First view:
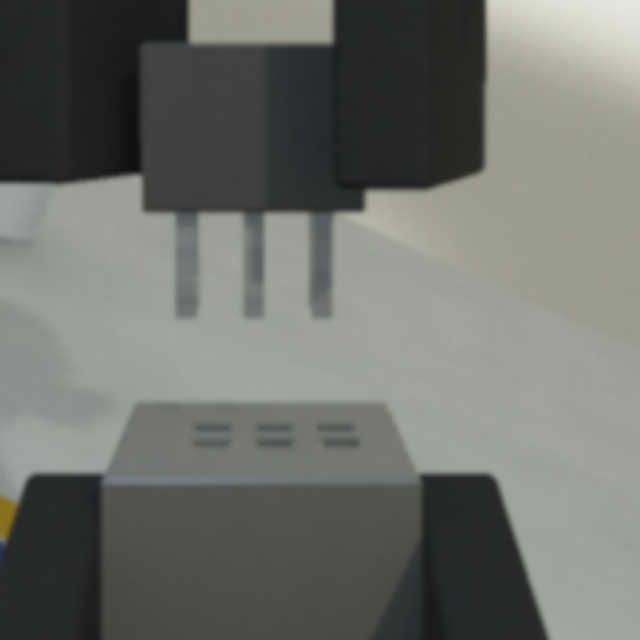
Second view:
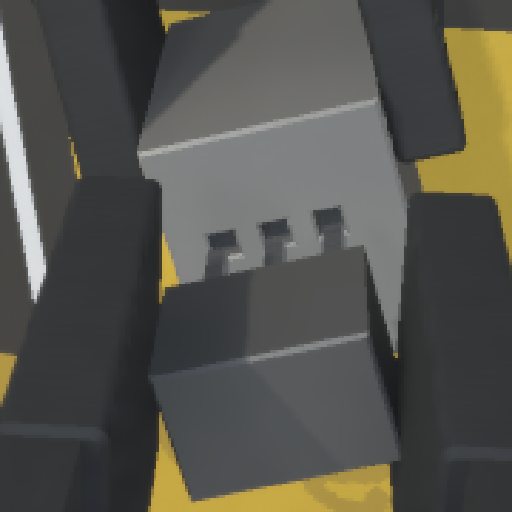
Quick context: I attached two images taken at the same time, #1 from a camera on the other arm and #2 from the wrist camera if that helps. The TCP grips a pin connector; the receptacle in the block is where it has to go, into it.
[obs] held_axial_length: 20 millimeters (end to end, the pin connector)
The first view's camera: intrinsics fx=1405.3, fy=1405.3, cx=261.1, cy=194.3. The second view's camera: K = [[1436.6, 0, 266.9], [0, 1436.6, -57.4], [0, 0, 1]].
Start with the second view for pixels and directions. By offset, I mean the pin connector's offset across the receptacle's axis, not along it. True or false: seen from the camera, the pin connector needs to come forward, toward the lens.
False
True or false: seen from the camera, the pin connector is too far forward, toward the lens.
True
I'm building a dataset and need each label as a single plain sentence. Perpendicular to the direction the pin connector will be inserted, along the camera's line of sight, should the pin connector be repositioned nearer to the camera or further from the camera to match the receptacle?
It should be repositioned further from the camera.
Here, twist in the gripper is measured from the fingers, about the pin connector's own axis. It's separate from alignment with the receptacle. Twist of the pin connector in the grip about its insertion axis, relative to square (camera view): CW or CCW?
CCW
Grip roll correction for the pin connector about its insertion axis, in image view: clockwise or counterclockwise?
clockwise
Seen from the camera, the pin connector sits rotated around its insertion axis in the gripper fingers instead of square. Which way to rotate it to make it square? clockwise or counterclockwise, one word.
clockwise
